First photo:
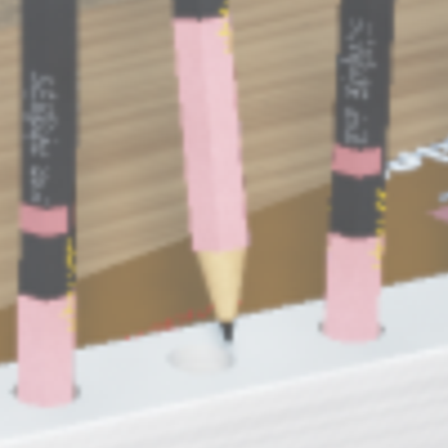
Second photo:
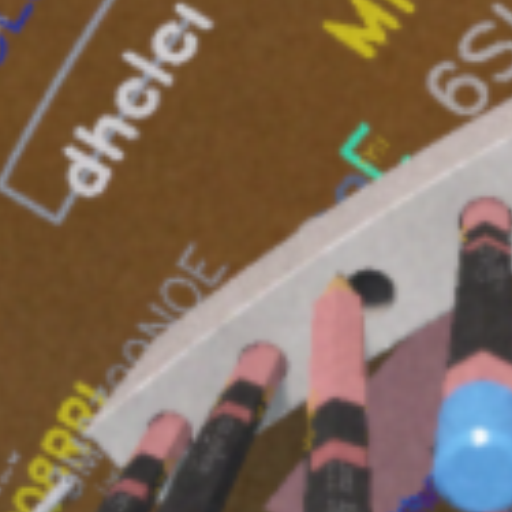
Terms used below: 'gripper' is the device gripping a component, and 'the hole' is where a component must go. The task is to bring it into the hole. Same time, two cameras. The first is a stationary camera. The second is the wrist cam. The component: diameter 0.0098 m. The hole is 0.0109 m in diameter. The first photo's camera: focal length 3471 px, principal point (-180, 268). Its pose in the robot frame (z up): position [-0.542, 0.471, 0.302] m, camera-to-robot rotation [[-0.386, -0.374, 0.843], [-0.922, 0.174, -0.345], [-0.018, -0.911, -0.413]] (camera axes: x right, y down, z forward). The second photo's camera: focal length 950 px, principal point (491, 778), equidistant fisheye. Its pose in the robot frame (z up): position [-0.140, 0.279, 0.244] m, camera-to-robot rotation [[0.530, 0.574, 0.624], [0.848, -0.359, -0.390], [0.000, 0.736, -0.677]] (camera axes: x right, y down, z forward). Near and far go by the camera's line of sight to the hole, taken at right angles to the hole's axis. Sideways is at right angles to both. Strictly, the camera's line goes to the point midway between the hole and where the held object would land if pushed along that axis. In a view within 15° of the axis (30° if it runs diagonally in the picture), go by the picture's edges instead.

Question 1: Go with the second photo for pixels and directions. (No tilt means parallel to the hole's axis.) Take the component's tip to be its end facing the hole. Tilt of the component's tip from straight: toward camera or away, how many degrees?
Toward, 5.1°
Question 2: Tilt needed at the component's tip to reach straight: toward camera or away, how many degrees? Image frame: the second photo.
Away, 5.1°
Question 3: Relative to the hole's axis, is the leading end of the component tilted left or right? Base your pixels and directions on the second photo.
Left
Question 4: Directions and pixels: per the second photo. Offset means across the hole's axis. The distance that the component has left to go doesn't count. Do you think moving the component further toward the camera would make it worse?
Yes
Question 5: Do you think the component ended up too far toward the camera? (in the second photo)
Yes
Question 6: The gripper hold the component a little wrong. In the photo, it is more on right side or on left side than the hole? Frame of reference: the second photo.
Left side
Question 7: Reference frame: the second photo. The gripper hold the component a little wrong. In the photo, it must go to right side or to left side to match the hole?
Right side
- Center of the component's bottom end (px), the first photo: (228, 342)
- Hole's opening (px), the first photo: (201, 359)
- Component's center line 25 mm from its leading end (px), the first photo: (216, 188)
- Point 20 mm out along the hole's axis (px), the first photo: (204, 245)
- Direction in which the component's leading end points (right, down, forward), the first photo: [0.11, 0.96, 0.25]
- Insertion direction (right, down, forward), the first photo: [0.02, 0.91, 0.41]
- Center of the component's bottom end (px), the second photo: (339, 273)
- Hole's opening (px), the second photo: (369, 293)
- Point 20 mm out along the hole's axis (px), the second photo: (357, 327)
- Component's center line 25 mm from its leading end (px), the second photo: (338, 334)
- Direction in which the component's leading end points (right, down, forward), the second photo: [-0.12, -0.82, 0.55]
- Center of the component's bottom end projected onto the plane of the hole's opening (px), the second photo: (344, 264)
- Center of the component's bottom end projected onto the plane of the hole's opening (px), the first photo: (227, 379)
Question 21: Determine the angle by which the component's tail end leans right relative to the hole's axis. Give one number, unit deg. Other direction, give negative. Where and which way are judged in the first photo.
-6.4
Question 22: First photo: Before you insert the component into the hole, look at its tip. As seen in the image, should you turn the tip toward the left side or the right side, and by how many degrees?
The left side, 6.4 degrees
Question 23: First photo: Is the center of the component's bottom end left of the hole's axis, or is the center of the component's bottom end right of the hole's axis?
Right
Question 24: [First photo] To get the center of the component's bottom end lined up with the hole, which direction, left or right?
Left
